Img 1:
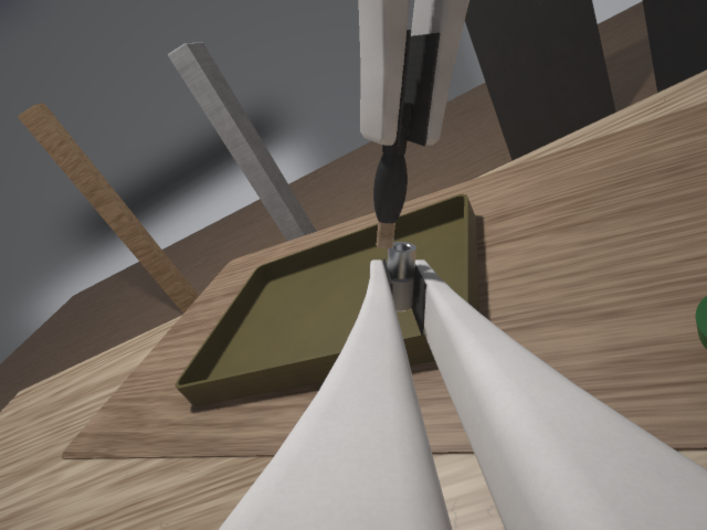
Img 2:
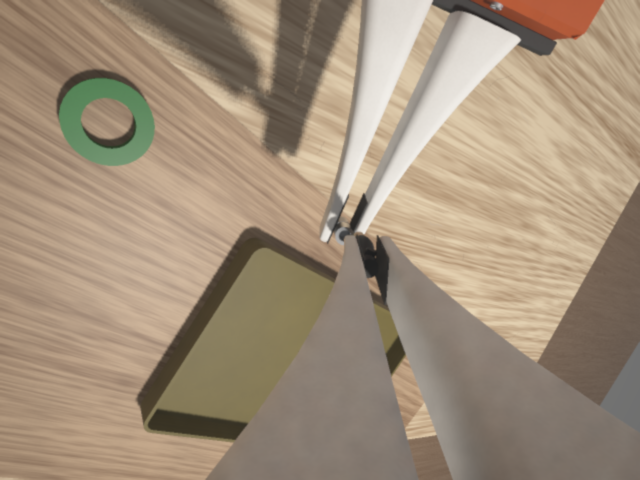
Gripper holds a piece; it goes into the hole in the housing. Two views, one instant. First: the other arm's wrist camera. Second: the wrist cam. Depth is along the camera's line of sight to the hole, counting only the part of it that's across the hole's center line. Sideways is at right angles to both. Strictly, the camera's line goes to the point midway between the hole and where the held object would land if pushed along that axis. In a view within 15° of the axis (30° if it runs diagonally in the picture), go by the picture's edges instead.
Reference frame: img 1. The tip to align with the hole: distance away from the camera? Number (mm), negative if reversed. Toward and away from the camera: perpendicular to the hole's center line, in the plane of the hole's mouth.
+3.4
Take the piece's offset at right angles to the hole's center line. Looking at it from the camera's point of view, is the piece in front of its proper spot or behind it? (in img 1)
front
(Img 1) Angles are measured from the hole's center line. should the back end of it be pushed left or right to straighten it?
left
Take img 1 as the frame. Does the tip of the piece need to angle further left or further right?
Further right
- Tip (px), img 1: x=384, y=245
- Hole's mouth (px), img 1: x=402, y=247
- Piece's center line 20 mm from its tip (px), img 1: x=390, y=187
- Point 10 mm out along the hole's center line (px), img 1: x=403, y=219
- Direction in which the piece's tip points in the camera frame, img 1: [-0.06, 0.91, 0.40]
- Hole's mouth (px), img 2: x=344, y=236
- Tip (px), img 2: x=358, y=236
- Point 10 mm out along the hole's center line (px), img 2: x=347, y=241
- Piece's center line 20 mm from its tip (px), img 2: x=362, y=248
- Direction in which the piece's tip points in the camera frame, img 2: [0.02, -0.29, 0.96]
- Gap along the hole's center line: 1.5 mm
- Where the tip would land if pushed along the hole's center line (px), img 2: x=358, y=235
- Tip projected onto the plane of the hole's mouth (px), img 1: x=384, y=250
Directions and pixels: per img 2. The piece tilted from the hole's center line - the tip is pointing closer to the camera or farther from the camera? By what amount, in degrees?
2° farther
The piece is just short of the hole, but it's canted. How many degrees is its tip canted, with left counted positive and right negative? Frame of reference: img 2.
-3°
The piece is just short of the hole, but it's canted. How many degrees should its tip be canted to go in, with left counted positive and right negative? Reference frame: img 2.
+3°
